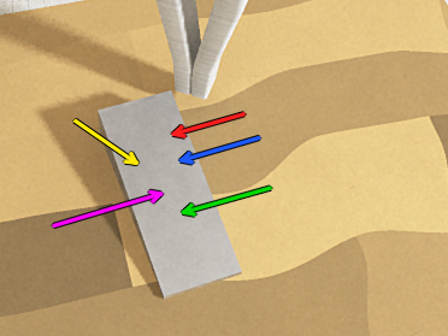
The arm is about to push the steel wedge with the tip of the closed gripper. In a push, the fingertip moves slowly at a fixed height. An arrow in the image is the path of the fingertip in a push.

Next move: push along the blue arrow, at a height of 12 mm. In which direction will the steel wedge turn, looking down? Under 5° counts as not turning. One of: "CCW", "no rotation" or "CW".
no rotation
